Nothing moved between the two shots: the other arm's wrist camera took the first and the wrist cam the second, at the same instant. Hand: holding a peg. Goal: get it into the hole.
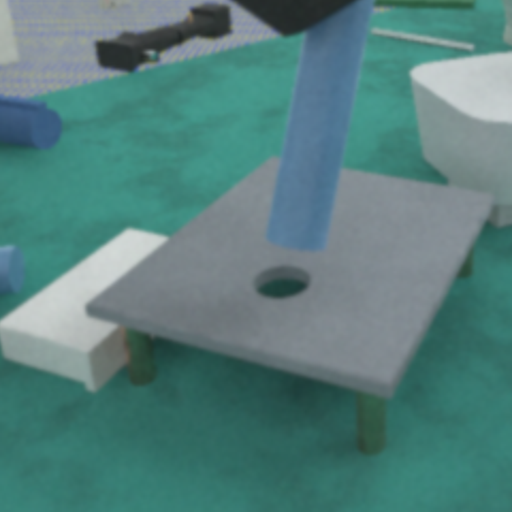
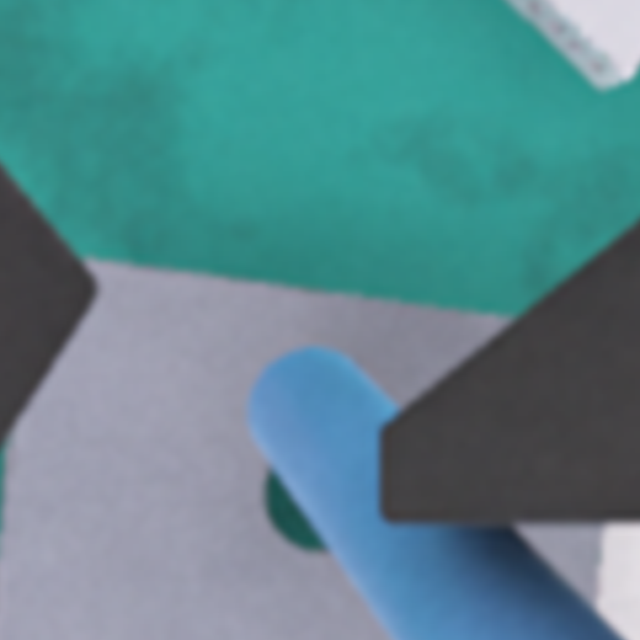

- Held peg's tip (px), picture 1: [295, 242]
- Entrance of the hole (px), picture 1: [282, 281]
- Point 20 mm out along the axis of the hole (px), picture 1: [275, 184]
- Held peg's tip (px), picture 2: [308, 407]
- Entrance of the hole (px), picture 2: [318, 494]
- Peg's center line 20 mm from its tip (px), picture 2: [377, 490]
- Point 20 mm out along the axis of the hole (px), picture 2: [412, 488]
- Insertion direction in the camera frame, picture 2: [-0.25, 0.00, 0.97]
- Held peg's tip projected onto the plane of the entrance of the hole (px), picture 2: [254, 418]
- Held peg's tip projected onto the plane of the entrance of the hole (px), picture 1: [299, 308]
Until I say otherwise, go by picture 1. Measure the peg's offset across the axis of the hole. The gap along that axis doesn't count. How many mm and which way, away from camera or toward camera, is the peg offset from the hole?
8.7 mm toward the camera.
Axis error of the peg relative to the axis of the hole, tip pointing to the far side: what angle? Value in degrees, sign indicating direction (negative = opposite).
-17
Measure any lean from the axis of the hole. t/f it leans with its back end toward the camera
false
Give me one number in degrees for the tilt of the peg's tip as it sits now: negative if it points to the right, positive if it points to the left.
+14°
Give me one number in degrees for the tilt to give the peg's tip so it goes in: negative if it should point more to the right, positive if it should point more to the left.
-14°
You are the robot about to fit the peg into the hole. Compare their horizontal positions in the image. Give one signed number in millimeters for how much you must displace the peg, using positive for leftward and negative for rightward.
+2.8 mm
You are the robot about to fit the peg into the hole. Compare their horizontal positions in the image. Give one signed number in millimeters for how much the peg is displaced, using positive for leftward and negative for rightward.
-2.8 mm
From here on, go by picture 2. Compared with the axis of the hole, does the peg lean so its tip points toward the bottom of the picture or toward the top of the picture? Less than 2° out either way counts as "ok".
Up
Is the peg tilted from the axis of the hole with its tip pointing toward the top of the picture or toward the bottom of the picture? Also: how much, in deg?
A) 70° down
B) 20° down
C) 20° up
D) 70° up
C
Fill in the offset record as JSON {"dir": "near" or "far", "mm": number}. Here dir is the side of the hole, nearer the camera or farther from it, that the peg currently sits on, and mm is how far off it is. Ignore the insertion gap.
{"dir": "near", "mm": 5.2}
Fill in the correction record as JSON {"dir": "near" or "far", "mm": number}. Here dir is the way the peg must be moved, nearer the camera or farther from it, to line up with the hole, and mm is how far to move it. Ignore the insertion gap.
{"dir": "far", "mm": 5.2}
